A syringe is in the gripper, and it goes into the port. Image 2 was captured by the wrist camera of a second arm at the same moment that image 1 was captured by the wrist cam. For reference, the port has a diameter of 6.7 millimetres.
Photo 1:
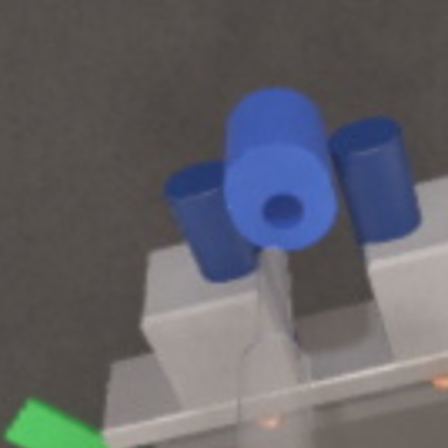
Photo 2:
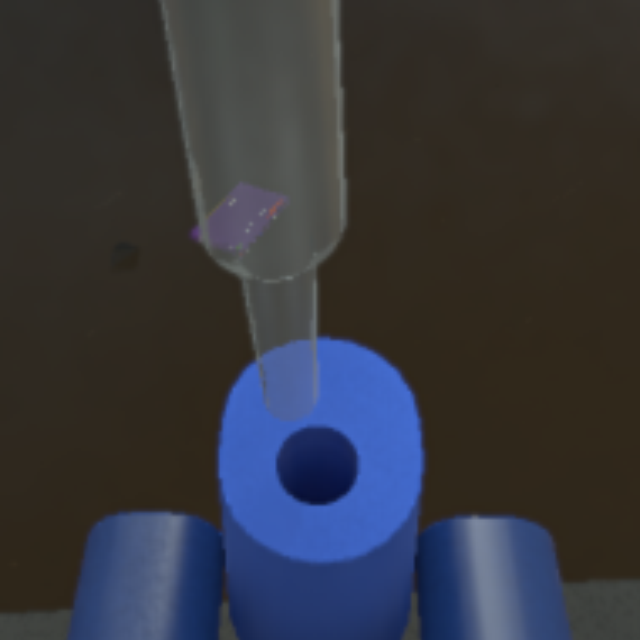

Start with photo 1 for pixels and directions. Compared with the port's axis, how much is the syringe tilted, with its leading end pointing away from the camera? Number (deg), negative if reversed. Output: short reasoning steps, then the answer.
If it were straight, the syringe would be seen about 36° from end-on
It's seen about 43° from end-on
Its tail end leans 43 - 36 = 7° away from the camera, so its leading end points toward the camera
So: -7
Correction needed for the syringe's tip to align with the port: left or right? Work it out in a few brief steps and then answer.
Leading end at [273, 256], port at [283, 211]
Gap along the axis ≈ 9.6 mm
Pushed straight in, it lands at [272, 219]
Its miss has a component of 10.9 px left
Scale that way ≈ 6.4 px/mm
Offset = 10.9 / 6.4 = 1.7 mm
So: right
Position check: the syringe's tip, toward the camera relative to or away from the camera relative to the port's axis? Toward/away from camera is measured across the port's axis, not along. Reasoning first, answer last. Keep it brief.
Photo 1: leading end at [273, 256], port at [283, 211]
Photo 2: leading end at [291, 394], port at [317, 463]
Let g be the gap along the axis, d the offset away from photo 1's camera, and s the offset to the right in photo 1
s ≈ -1.7 mm
In photo 1 it looks 6.5 mm out along the axis: 0.55 g + 0.83 d + 0.01 s = 6.5
In photo 2 it looks 4.5 mm out along the axis: 0.54 g - 0.81 d - 0.22 s = 4.5
Solving: g = 9.7 mm, d = 1.4 mm
So: away
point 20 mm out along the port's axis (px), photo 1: [286, 292]
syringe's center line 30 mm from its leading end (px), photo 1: [274, 426]
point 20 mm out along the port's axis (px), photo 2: [318, 286]
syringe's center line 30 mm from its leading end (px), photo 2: [260, 102]
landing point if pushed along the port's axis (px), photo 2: [292, 474]
